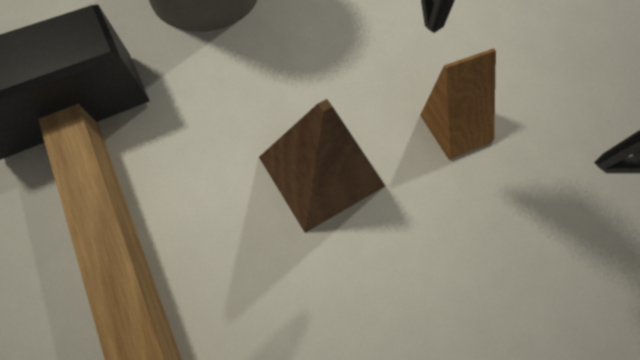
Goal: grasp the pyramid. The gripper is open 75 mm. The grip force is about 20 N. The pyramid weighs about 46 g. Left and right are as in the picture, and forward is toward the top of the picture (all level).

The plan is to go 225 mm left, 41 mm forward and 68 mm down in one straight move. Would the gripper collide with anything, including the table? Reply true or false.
true
